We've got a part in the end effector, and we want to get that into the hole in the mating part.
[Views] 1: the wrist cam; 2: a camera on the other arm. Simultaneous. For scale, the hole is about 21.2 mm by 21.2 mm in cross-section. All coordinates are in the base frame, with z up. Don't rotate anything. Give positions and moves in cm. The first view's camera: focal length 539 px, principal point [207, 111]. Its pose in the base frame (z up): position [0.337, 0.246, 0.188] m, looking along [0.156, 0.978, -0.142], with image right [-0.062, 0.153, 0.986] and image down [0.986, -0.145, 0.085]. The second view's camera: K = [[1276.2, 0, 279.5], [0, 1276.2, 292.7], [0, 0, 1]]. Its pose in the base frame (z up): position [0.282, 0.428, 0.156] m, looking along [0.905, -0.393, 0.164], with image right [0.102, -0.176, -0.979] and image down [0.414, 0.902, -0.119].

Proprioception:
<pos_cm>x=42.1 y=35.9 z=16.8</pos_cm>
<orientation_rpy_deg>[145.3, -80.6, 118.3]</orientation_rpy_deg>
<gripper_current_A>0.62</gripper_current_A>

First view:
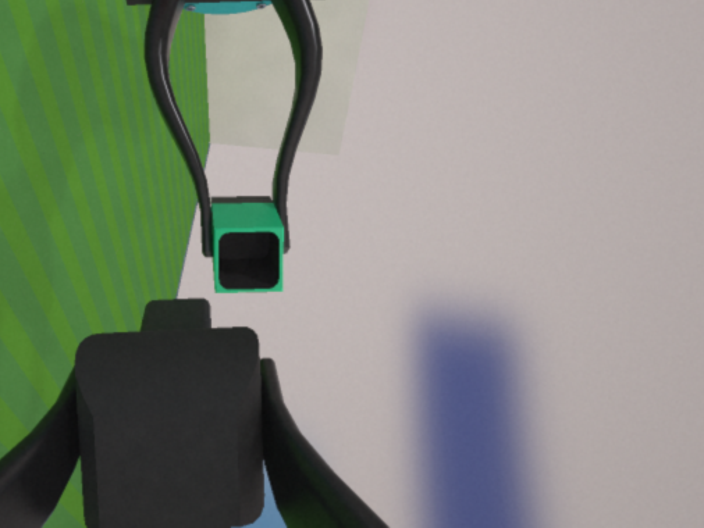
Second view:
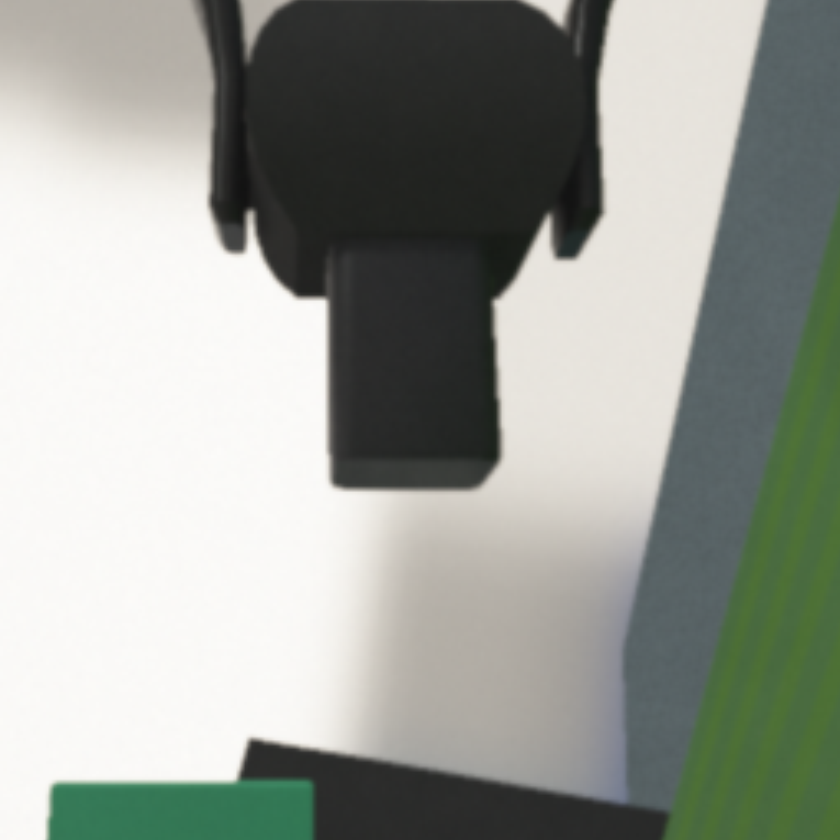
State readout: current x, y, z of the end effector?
x=42.1 y=35.9 z=16.8
